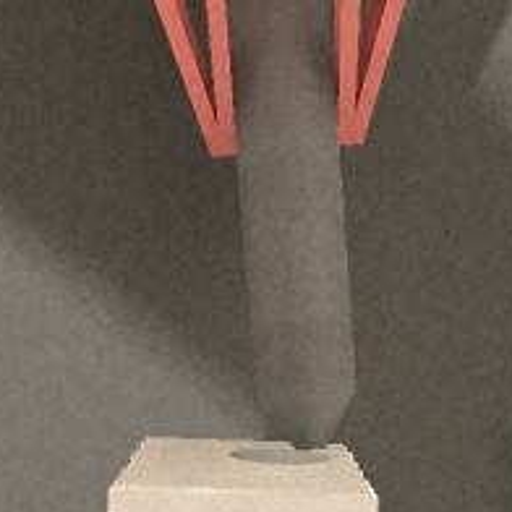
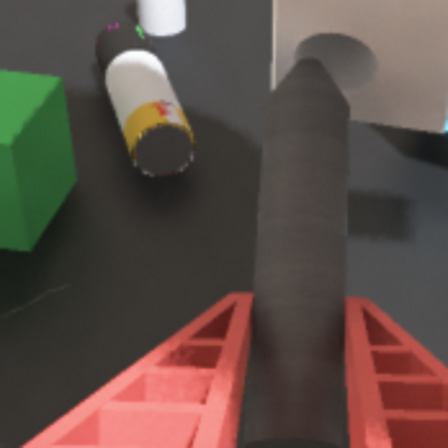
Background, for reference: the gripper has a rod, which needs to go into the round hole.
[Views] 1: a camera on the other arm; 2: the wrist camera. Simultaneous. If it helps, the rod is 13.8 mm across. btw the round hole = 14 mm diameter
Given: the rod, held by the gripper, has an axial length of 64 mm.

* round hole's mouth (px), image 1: [279, 456]
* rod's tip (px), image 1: [310, 449]
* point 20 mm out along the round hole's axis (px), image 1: [286, 307]
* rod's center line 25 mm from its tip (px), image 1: [296, 264]
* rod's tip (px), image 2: [309, 64]
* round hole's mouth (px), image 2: [335, 62]
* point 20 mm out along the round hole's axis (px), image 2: [318, 156]
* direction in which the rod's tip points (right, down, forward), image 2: [0.01, -0.91, 0.42]
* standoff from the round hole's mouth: 1 mm
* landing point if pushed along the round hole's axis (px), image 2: [310, 59]
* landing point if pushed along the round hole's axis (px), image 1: [310, 457]
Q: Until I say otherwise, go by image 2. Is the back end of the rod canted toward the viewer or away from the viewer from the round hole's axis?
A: away
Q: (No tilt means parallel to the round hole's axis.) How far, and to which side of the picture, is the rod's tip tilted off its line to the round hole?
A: 8° to the left
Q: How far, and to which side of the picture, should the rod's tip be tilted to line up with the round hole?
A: 8° to the right
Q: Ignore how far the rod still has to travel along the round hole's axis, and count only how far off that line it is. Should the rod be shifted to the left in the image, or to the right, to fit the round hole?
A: It should be shifted to the right.
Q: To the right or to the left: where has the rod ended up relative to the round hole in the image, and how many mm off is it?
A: To the left, 4 mm
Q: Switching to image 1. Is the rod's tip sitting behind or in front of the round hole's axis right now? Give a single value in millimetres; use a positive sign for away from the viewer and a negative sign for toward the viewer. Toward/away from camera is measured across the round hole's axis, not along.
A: 0
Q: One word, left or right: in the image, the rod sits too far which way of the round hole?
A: right
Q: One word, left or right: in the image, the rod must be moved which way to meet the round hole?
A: left
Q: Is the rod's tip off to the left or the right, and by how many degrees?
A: The right, 7°
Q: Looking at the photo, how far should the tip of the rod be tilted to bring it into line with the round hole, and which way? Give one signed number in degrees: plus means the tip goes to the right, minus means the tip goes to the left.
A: -7°
